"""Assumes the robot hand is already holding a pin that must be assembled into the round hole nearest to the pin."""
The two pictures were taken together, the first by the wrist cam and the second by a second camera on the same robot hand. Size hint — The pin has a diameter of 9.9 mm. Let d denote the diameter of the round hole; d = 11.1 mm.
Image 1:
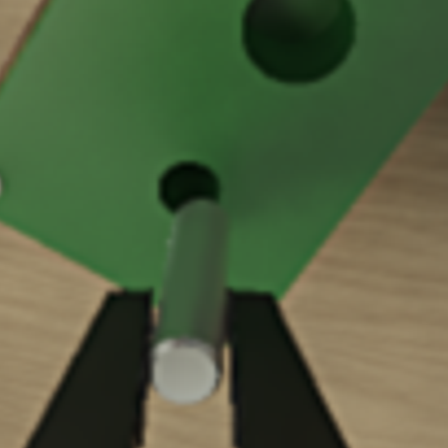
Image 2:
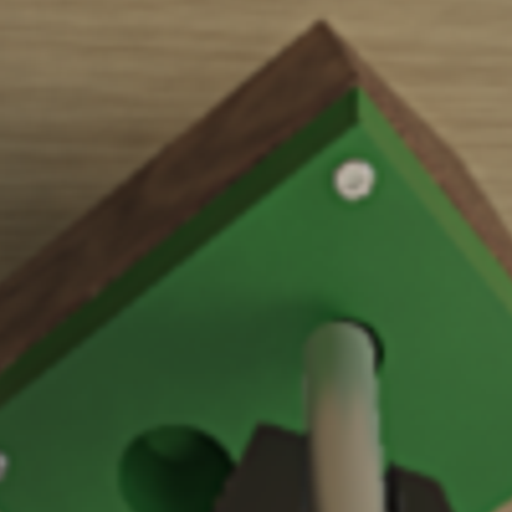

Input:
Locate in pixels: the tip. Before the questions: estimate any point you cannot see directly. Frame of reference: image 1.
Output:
(202, 226)
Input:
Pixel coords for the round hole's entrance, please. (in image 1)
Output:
(189, 190)
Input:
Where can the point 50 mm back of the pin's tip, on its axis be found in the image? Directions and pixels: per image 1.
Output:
(186, 360)
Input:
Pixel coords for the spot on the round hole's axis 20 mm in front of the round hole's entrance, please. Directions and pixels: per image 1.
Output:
(187, 239)
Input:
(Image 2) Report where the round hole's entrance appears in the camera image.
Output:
(346, 353)
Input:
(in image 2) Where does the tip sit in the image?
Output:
(338, 350)
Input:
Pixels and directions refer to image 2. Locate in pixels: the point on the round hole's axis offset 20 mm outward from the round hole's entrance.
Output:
(347, 408)
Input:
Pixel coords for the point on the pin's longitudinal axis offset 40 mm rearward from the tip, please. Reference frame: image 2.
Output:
(342, 500)
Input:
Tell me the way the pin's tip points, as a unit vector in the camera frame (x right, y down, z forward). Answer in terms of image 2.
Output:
[-0.02, -0.51, 0.86]
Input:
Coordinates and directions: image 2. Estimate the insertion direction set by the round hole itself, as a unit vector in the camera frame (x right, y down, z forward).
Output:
[-0.01, -0.44, 0.90]
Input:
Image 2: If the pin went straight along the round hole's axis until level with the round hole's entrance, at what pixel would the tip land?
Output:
(338, 330)
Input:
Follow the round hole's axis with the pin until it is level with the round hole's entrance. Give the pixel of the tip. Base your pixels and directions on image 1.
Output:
(202, 206)
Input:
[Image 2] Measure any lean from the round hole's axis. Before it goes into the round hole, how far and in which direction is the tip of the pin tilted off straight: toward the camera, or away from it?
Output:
4.5° toward the camera
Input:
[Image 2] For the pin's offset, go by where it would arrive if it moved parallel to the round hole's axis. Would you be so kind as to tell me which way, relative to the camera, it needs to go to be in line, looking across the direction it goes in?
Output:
Away from the camera
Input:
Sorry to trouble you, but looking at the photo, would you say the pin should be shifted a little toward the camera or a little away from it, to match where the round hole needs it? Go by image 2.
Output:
away
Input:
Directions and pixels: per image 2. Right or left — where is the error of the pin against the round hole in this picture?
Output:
Left
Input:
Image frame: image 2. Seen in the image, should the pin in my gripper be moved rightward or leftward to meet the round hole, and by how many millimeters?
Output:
Rightward, 1 mm
